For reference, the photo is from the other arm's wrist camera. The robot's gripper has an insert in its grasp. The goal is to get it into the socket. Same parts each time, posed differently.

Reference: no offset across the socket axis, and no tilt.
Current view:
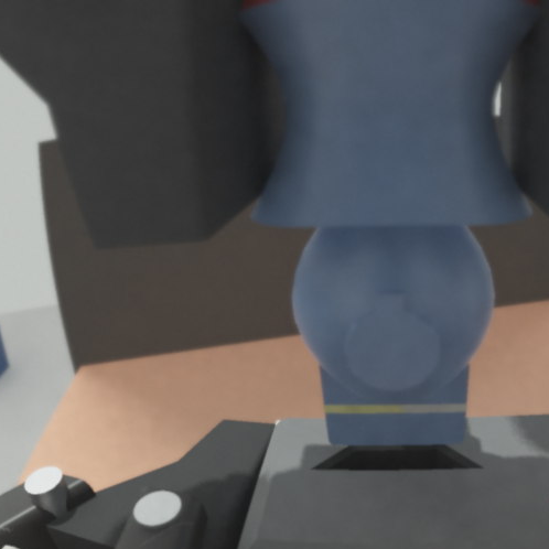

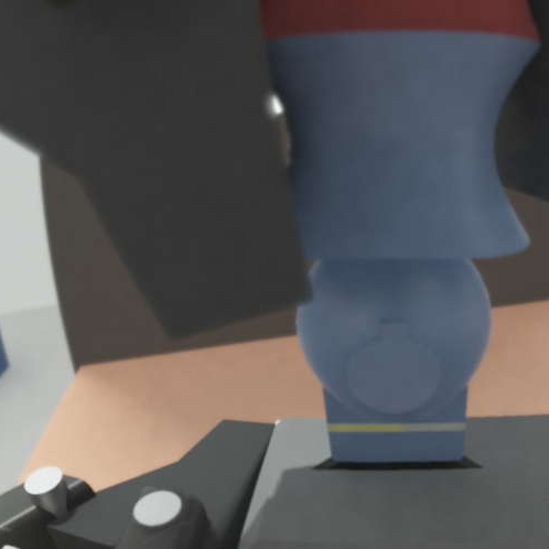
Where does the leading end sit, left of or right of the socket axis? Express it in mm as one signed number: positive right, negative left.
0

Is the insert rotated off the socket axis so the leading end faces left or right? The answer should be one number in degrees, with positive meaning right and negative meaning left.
0

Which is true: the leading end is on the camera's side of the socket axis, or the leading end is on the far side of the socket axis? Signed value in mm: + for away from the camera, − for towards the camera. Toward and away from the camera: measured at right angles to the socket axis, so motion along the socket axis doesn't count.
0

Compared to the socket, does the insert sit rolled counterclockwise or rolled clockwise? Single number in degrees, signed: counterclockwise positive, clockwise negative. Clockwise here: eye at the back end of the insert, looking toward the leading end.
0

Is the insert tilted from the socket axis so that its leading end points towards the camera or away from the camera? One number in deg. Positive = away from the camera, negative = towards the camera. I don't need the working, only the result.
0

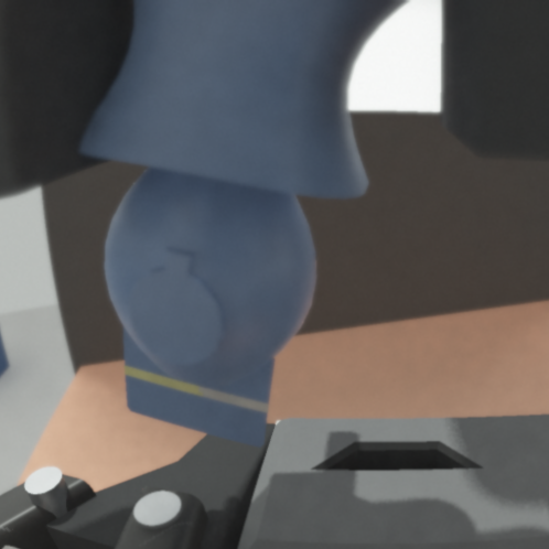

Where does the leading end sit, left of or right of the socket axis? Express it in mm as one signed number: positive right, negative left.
-18

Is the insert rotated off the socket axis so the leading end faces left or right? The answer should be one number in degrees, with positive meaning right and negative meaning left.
-15

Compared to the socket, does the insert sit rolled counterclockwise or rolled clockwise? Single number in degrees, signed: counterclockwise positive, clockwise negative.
0

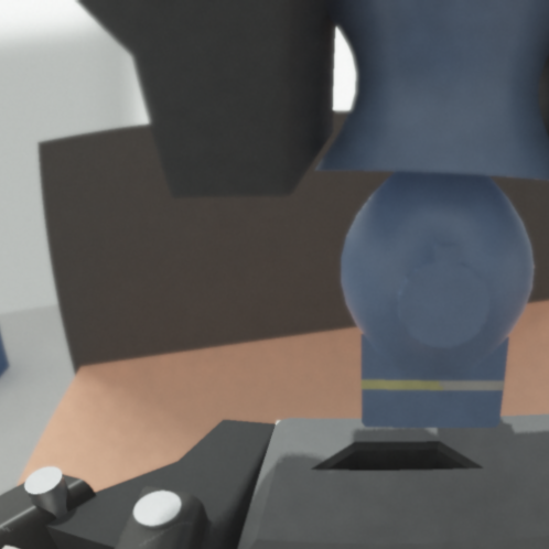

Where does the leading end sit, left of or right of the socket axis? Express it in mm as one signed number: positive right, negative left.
3

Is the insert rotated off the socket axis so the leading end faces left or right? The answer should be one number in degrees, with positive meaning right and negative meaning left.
-2

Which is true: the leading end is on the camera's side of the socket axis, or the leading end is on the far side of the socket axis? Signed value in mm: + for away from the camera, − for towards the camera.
0

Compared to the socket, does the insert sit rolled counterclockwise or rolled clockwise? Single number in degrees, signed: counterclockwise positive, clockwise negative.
1

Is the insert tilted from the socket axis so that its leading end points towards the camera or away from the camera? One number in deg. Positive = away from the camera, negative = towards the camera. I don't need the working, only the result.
-10

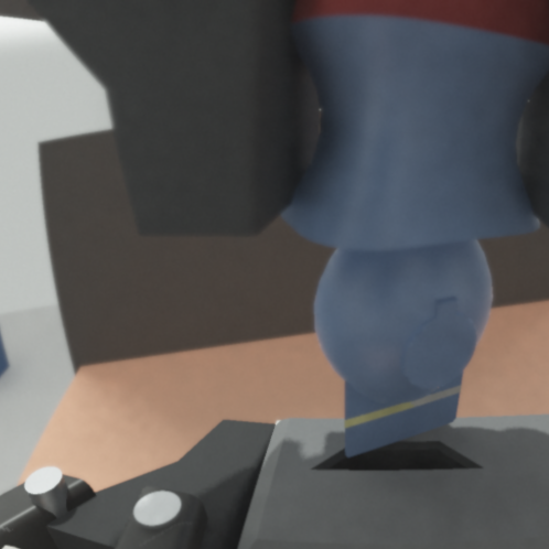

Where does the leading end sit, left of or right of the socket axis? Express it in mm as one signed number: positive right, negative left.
0

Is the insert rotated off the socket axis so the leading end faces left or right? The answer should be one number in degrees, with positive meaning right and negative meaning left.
-4

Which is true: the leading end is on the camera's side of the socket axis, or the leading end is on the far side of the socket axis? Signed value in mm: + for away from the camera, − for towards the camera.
2

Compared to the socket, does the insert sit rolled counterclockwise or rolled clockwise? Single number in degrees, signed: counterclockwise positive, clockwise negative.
30

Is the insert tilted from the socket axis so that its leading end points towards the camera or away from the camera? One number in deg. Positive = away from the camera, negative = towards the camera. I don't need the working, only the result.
2

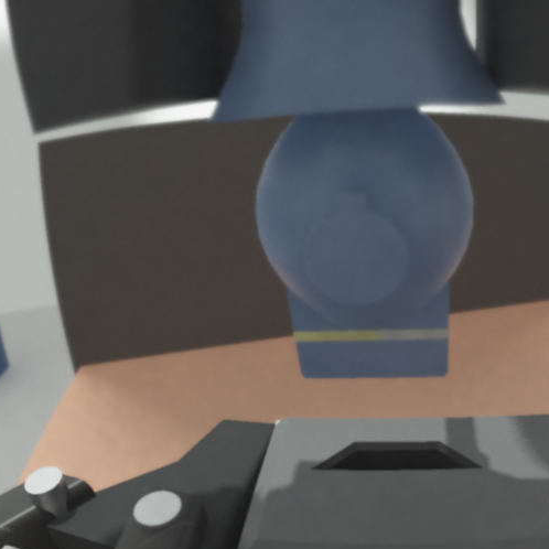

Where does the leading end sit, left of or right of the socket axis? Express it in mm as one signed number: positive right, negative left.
-2

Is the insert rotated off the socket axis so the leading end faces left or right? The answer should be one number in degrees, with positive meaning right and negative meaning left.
2

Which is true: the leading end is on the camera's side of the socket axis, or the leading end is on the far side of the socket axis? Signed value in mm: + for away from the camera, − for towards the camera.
0

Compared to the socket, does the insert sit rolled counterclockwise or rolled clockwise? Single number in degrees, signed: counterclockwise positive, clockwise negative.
-1

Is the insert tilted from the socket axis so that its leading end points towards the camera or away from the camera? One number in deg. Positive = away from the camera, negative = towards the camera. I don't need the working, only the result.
2

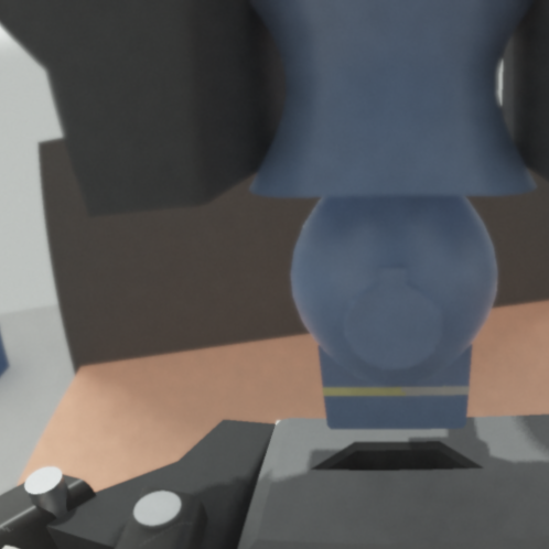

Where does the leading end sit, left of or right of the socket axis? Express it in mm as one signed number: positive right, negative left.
0

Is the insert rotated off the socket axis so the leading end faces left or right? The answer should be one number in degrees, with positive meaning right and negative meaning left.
0

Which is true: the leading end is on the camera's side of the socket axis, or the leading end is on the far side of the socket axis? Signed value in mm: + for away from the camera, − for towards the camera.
0

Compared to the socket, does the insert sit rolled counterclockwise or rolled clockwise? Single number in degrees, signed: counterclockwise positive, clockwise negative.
0

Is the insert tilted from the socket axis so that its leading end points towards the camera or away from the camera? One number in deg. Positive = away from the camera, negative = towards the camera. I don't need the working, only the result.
0
